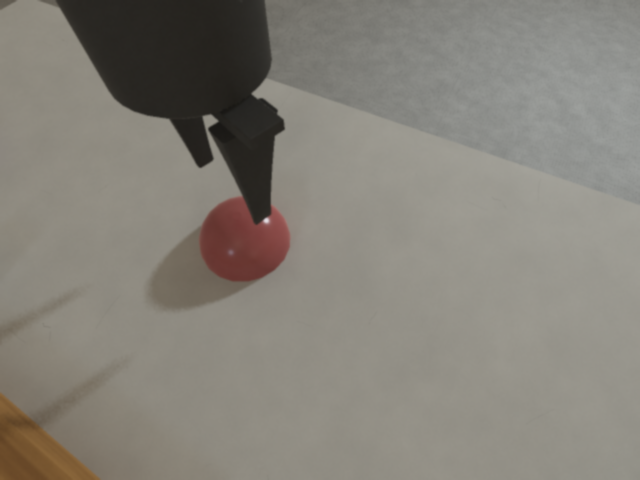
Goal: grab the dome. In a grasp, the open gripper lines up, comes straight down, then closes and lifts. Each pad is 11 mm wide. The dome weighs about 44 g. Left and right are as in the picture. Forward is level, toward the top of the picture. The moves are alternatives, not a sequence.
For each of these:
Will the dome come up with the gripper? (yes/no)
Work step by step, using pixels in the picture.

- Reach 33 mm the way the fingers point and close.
Open fingertips: (219, 195) and (268, 245)
Their height above the table: 21 mm
Way in: clear.
The fingers overlap it by 12 mm from their tips.
They meet a corner or a slope.
That's too steep for friction to hold.
Answer: no

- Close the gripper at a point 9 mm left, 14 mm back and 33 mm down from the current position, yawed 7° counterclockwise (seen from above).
Open fingertips: (200, 214) and (256, 260)
Their height above the table: 22 mm
Way in: clear.
The fingers overlap it by 11 mm from their tips.
They meet a corner or a slope.
That's too steep for friction to hold.
Answer: no
